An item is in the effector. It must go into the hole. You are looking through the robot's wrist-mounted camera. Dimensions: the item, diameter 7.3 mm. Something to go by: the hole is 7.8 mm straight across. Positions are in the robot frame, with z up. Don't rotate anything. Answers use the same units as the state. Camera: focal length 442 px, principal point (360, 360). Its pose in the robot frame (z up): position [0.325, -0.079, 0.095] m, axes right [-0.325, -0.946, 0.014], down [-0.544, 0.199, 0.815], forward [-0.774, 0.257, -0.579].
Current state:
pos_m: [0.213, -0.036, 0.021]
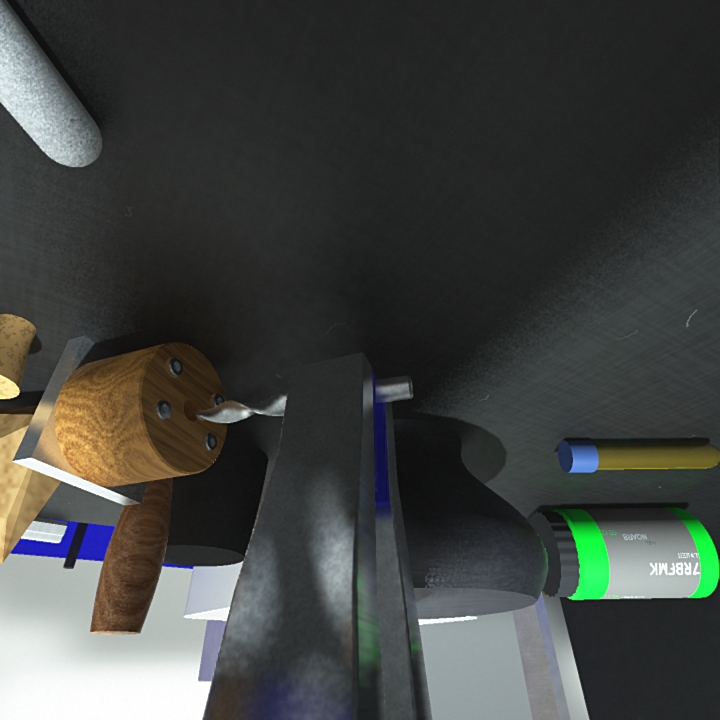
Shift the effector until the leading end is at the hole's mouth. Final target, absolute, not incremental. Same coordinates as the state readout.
[0.215, -0.033, 0.019]

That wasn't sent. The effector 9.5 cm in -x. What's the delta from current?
[-0.095, 0.000, 0.000]
